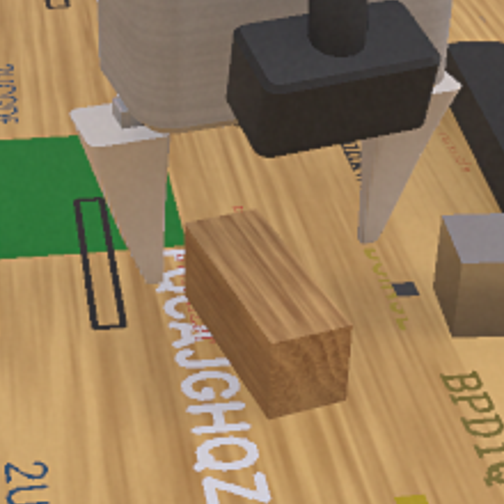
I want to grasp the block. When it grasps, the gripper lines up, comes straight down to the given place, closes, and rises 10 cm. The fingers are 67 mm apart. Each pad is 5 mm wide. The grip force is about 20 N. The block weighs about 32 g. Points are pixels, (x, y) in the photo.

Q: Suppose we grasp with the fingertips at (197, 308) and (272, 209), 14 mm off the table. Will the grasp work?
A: No
